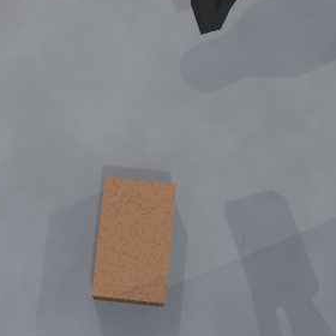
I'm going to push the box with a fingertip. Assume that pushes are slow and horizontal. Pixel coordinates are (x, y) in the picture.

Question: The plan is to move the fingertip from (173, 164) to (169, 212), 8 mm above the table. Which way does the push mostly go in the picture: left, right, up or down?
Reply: down

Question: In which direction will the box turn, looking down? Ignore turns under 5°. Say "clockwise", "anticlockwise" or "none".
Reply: clockwise
